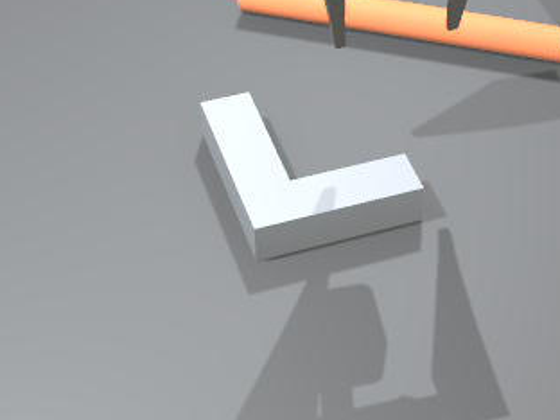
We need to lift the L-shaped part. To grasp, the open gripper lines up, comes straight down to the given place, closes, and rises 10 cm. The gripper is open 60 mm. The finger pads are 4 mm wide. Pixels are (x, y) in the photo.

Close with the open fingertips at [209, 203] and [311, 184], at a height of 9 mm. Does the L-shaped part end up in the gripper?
Yes.
